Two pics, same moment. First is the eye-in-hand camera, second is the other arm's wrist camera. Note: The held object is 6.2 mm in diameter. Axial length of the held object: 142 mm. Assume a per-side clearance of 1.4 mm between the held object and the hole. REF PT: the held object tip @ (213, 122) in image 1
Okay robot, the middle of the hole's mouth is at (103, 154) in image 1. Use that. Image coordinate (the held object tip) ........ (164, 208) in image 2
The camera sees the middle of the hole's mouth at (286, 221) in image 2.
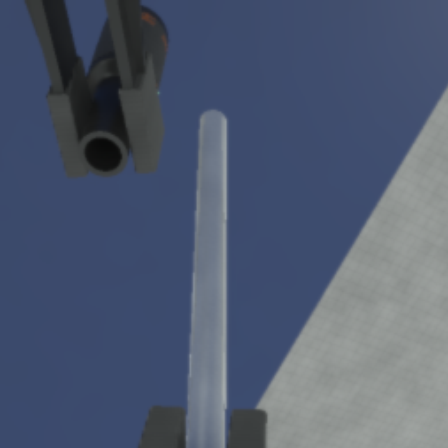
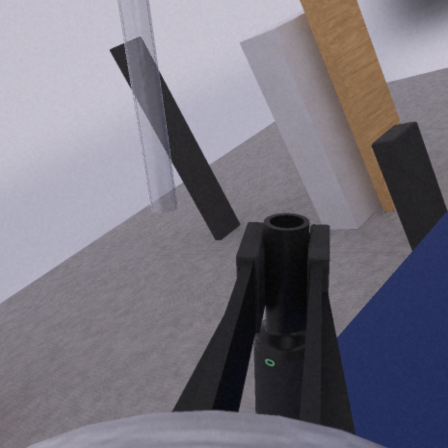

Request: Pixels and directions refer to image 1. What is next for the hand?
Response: Swing the held object's tail end 3 deg left, pivoting on its tip. Shift the held object 23.5 mm left and 18.9 mm farther from the camera. Then slide it straight in.
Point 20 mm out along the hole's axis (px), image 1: (91, 196)
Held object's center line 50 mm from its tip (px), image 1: (210, 238)
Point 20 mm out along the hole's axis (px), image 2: (286, 146)
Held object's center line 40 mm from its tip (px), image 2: (137, 29)
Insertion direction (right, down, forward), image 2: [-0.05, 0.90, 0.44]
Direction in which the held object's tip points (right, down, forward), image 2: [0.00, 0.90, 0.44]
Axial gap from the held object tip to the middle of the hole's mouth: 6.1 mm
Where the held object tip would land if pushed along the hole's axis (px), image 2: (166, 231)
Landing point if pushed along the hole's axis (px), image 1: (214, 110)
